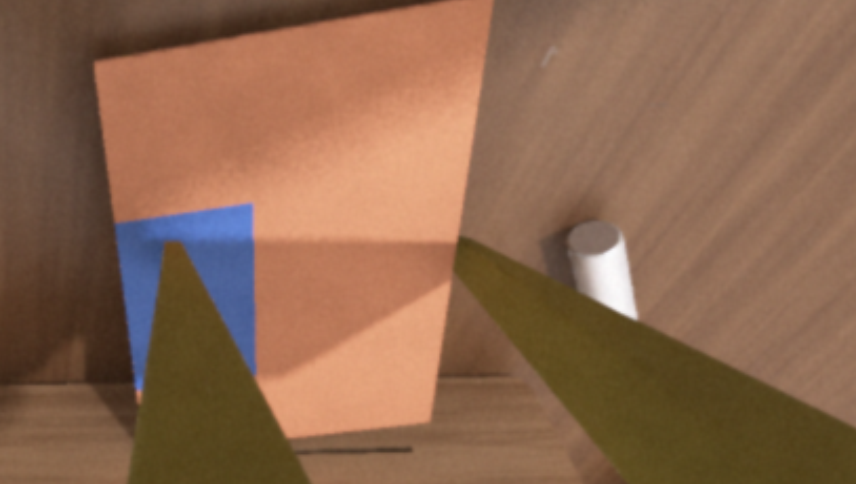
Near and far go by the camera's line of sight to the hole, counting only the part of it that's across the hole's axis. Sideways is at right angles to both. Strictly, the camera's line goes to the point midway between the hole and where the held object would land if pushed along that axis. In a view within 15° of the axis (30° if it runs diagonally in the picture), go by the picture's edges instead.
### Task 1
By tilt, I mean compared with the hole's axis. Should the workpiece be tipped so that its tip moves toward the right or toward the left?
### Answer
Its tip should move toward the left.
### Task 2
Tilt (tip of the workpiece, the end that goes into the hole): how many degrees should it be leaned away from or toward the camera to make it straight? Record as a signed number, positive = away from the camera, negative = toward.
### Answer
2°
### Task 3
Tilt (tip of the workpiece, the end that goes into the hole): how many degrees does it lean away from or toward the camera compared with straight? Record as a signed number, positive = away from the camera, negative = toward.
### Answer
-2°
